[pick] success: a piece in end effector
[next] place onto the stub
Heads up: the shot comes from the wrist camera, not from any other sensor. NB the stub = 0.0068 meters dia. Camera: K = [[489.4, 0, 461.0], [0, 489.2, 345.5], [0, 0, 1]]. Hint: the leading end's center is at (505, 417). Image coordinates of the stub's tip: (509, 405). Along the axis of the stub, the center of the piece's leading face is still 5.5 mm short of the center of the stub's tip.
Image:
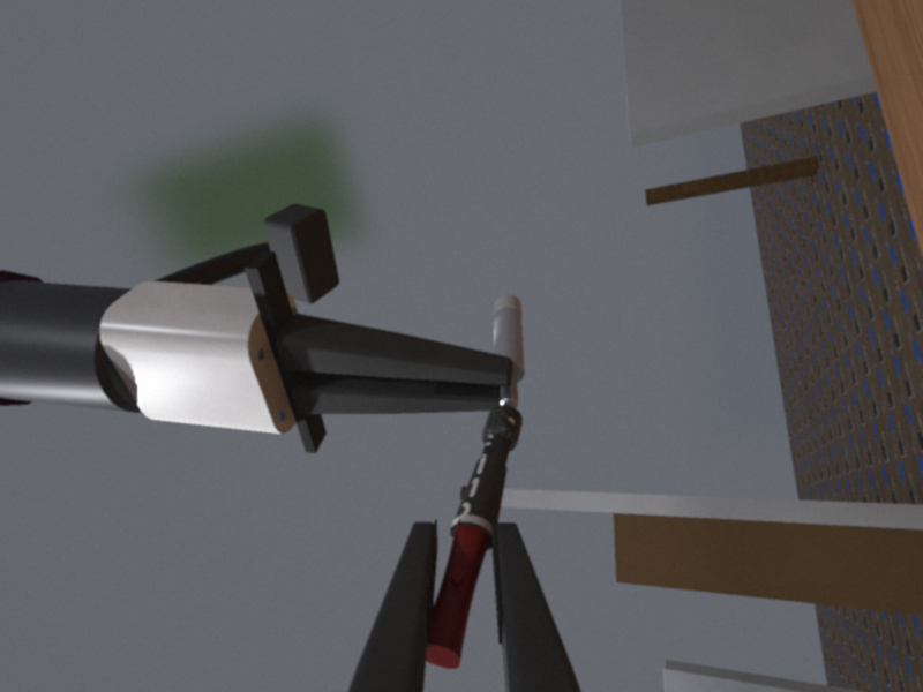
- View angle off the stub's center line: 45°
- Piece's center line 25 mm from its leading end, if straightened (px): (505, 472)
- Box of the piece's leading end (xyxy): [488, 404, 522, 430]
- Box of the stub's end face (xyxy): [502, 400, 516, 410]
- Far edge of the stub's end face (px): (509, 410)
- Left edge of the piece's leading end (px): (488, 415)
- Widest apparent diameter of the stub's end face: 13 px
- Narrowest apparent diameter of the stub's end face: 9 px
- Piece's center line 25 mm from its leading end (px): (491, 466)
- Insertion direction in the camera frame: [0.07, -0.61, 0.79]
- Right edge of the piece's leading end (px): (523, 419)
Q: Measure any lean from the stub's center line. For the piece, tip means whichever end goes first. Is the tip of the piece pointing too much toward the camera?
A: No
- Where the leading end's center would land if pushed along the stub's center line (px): (505, 407)
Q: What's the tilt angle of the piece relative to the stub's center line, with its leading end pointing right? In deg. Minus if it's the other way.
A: 11
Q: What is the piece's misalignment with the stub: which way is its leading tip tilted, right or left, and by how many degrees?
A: Right, 11 degrees
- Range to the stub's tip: 19.0 cm
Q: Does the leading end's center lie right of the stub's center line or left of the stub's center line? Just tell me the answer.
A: Left
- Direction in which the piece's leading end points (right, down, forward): [0.26, -0.53, 0.81]
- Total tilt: 12°
